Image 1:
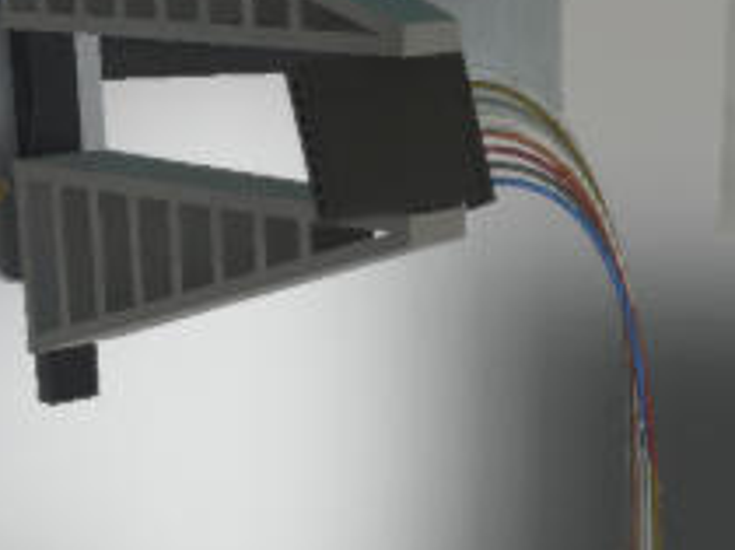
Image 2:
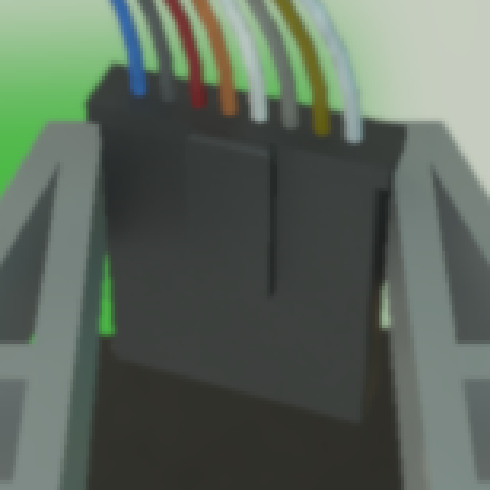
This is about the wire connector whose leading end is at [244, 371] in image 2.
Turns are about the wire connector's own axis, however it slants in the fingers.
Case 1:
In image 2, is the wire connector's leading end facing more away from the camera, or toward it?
Away
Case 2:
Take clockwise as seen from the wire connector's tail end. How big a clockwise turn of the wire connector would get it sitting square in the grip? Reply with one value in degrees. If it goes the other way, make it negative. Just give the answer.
-19
